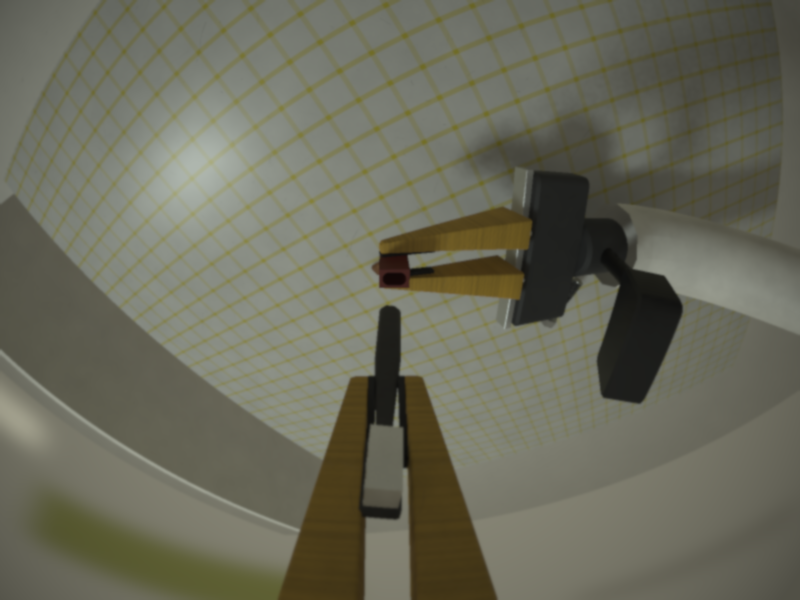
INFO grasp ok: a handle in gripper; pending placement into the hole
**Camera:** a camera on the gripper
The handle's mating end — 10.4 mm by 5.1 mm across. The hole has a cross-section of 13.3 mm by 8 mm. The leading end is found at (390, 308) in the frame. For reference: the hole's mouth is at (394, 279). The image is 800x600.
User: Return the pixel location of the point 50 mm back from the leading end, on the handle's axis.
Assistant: (386, 374)
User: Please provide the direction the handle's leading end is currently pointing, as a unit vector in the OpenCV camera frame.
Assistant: [0.04, -0.48, 0.88]
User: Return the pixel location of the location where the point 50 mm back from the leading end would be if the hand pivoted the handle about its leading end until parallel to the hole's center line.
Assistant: (392, 374)
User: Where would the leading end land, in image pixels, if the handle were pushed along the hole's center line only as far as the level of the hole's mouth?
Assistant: (389, 284)
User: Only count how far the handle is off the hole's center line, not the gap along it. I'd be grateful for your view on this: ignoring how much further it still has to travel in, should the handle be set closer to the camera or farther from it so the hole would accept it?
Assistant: closer
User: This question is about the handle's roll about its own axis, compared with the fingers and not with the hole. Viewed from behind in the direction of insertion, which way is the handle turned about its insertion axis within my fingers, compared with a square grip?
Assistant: Clockwise
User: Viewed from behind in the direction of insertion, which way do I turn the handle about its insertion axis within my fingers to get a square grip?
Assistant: Anticlockwise
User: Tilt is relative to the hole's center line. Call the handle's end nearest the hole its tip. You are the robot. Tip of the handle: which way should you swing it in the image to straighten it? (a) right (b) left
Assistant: b
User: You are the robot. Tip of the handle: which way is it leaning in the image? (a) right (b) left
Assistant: a
